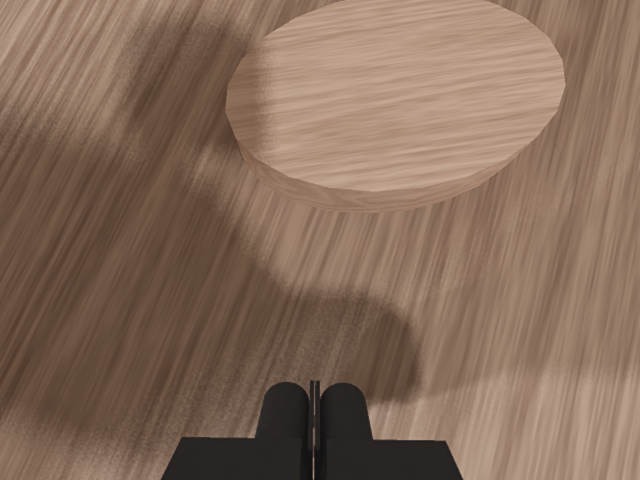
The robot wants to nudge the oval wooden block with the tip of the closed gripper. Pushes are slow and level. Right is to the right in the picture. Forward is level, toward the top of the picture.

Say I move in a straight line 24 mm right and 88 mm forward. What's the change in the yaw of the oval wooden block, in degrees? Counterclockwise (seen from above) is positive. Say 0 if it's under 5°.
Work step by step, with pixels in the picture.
The push goes from [314, 413] to [395, 103].
In the picture, it goes mostly up.
The center of mass is at [391, 104]. Projected to the push's height, it's at [392, 99].
The push's line passes through the center of mass.
Pushing up, through the center of mass, slides it with almost no turn.
Answer: 0

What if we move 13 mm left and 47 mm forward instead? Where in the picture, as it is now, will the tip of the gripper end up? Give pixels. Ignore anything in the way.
[269, 235]

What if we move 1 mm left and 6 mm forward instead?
[308, 388]
